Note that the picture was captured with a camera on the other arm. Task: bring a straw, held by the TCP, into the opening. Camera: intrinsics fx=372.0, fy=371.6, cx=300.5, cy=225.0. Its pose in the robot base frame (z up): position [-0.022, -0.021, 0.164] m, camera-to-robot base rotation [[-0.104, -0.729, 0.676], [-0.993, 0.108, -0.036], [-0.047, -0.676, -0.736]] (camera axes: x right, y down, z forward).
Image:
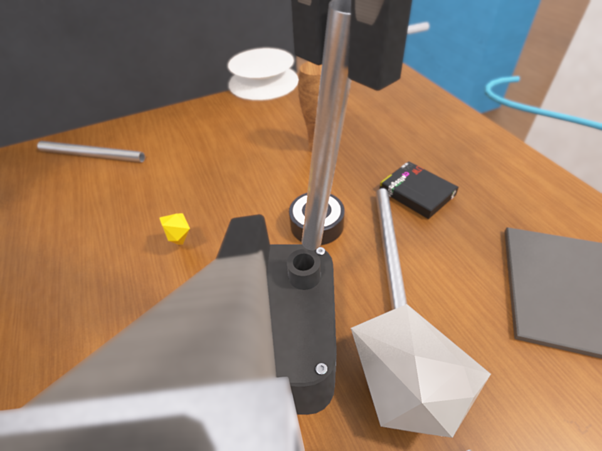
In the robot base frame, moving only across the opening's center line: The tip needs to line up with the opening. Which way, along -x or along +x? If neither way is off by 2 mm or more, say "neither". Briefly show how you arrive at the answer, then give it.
Move right ≈ -3.5 mm, along [-0.07, -1.00, 0.00]
Move farther from the camera ≈ -2.9 mm, along [1.00, -0.07, 0.00]
x: -3.5 × -0.07 + -2.9 × 1.0 = -2.7 mm
Answer: -x
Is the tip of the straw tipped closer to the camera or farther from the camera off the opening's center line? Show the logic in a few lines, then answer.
If it were straight, the straw would be seen about 40° from end-on
It's seen about 35° from end-on
Its tail end leans 40 - 35 = 5° closer to the camera, so its tip points farther from the camera
Answer: farther
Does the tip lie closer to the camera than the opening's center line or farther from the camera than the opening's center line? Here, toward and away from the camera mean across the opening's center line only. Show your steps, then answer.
Tip at (311, 242), opening at (303, 262)
Gap along the axis ≈ 8.7 mm
Pushed straight in, it lands at (311, 255)
Its miss has a component of 5.7 px farther from the camera
Scale that way ≈ 1.96 px/mm
Offset = 5.7 / 1.96 = 2.9 mm
Answer: farther
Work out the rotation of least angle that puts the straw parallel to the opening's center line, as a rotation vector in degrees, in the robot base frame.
[-6, 6, 0]
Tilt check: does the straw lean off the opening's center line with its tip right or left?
left
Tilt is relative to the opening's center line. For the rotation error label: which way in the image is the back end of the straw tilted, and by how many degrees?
Right, 6°
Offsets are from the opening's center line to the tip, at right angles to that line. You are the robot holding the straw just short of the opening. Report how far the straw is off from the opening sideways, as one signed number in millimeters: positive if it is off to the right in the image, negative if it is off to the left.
+3.5 mm
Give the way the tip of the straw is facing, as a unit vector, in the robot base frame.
[0.10, 0.10, -0.99]
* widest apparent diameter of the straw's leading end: 19 px
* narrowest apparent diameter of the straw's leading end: 16 px
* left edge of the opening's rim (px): (292, 262)
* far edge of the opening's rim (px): (303, 253)
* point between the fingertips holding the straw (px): (343, 66)
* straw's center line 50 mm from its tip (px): (326, 141)
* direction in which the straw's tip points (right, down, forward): [-0.06, 0.61, 0.79]
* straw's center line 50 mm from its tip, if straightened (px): (306, 132)
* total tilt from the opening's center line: 8°
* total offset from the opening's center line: 4.6 mm
